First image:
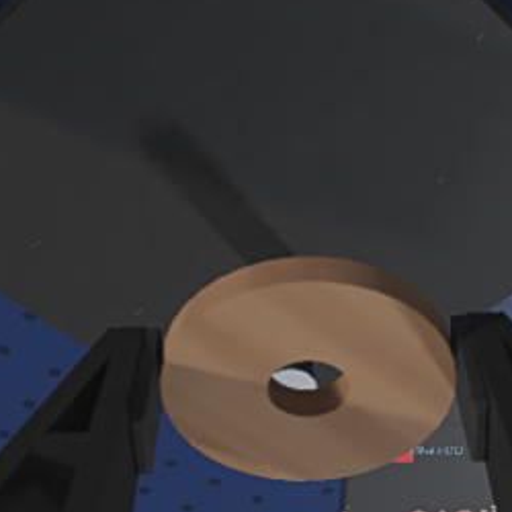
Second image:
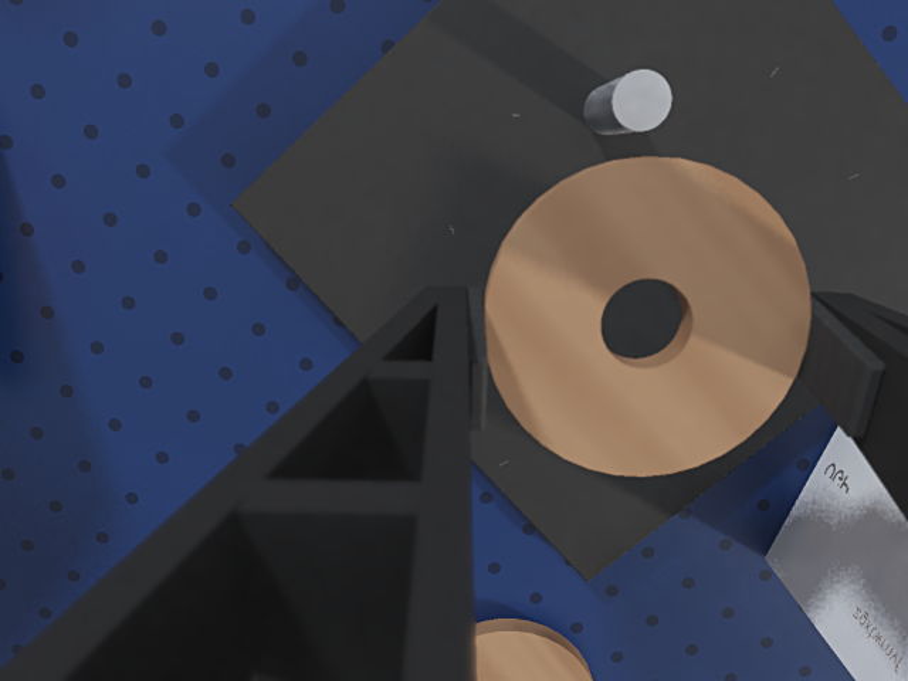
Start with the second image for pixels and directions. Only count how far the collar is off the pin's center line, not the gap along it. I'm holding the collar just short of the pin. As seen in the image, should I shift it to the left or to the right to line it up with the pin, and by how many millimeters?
To the right, 3.3 mm

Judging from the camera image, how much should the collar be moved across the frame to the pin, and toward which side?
3.3 mm toward the right

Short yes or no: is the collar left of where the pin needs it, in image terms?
Yes

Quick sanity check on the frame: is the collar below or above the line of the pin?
Below

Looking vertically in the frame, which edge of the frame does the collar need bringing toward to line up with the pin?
The top edge

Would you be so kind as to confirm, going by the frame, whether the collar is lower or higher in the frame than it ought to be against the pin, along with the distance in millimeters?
Lower, 25.1 mm
